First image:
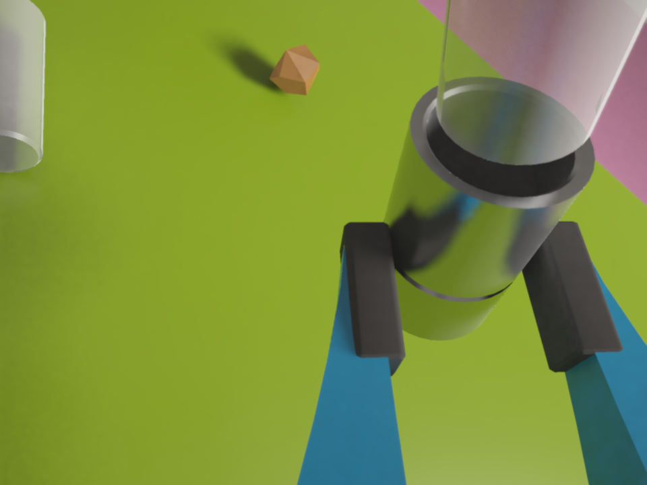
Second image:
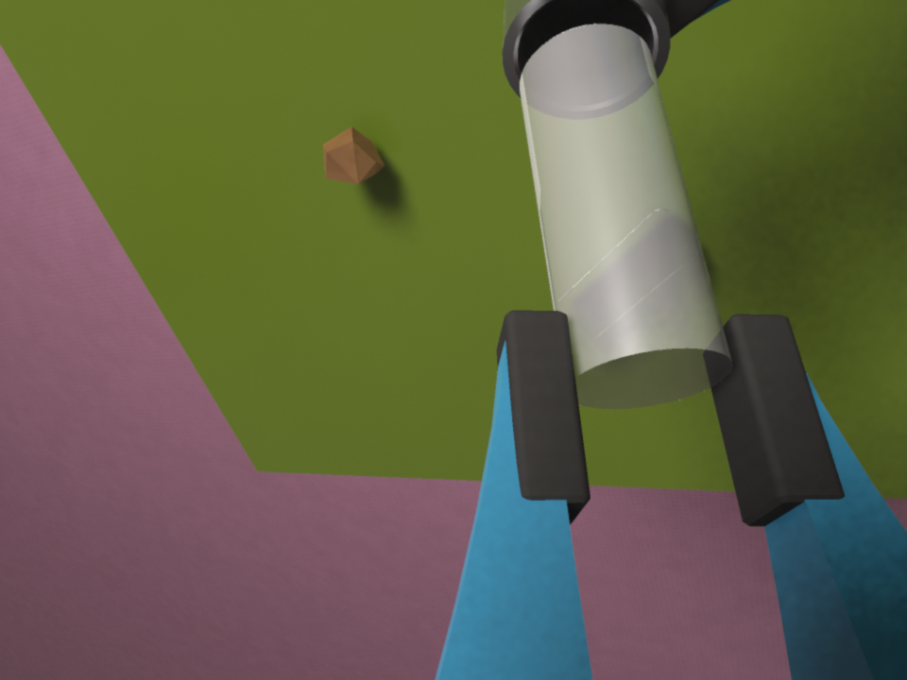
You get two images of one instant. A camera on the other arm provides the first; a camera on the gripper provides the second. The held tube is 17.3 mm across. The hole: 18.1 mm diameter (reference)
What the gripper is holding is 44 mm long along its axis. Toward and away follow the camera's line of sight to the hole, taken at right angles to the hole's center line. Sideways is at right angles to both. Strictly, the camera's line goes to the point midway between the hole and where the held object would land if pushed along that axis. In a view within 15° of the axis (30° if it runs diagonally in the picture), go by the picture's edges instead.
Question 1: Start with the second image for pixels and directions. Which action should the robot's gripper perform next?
Swing the held tube's tail end 7 deg to the left and 7 deg nearer to the camera, pivoting on its tip. Then push it straight in.
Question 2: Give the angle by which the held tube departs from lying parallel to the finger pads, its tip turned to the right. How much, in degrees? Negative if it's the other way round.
-3
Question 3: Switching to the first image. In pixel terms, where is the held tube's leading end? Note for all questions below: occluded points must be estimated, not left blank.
(511, 113)
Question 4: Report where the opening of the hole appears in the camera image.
(501, 135)
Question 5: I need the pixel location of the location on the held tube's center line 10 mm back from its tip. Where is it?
(532, 37)
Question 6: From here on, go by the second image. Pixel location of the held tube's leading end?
(583, 72)
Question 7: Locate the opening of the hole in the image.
(584, 55)
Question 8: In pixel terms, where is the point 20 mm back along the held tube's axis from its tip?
(609, 196)
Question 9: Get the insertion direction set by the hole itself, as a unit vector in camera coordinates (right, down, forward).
[0.07, -0.86, 0.50]
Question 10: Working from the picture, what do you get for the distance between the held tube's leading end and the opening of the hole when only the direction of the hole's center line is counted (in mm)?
3.3
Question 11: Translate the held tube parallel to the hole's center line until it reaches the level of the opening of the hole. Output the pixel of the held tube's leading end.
(583, 56)
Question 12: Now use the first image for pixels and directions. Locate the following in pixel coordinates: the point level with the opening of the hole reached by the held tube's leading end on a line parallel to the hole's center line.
(501, 134)
